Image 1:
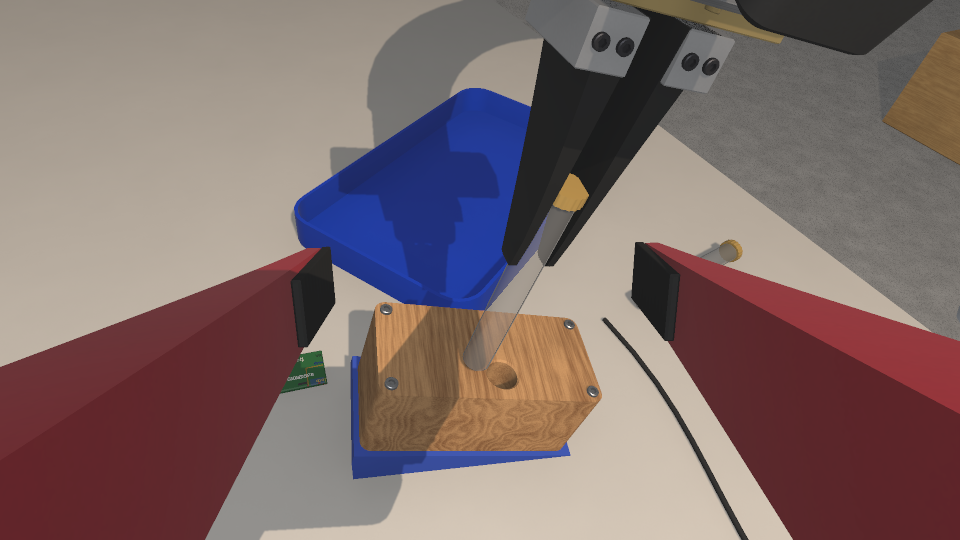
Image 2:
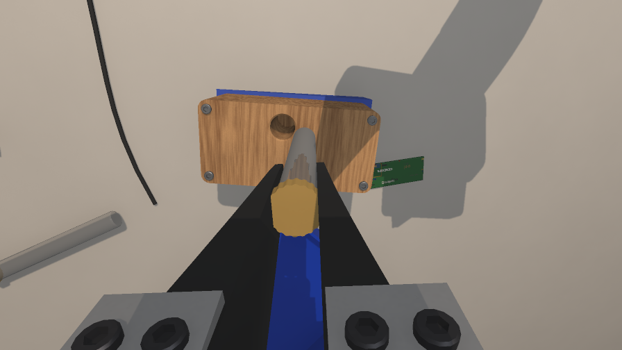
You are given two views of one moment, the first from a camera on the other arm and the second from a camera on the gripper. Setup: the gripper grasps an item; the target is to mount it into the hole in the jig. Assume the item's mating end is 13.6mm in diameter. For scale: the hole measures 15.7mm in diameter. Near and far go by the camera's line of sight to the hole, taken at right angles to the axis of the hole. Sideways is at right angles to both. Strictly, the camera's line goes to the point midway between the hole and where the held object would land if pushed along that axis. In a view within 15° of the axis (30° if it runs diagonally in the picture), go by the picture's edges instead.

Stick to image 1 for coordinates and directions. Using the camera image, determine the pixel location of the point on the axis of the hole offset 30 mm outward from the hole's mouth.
[525, 335]

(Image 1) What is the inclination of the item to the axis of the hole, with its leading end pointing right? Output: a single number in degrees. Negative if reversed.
0

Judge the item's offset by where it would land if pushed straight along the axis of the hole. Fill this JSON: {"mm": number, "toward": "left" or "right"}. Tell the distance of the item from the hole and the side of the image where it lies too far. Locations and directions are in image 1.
{"mm": 14, "toward": "left"}

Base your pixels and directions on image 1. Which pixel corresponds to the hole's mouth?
[502, 374]

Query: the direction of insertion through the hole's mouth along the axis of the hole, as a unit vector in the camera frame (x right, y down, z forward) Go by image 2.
[0.00, -0.32, 0.95]

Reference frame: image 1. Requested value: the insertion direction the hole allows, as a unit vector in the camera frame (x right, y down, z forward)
[-0.31, 0.70, 0.65]

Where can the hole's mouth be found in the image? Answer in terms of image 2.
[282, 127]

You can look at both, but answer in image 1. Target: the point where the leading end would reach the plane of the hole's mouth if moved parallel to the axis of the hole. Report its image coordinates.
[473, 364]

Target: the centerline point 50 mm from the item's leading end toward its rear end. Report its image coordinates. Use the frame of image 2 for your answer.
[301, 159]

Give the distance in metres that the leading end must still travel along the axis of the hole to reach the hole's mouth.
0.003 m

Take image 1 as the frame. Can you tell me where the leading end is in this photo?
[475, 360]

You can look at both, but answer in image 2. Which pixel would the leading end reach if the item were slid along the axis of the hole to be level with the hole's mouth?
[304, 136]

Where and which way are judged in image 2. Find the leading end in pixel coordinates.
[304, 138]

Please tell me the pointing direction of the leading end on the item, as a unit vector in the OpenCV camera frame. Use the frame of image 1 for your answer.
[-0.31, 0.69, 0.65]

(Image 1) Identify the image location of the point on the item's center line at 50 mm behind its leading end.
[512, 290]

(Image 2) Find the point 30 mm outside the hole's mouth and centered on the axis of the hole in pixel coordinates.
[277, 137]
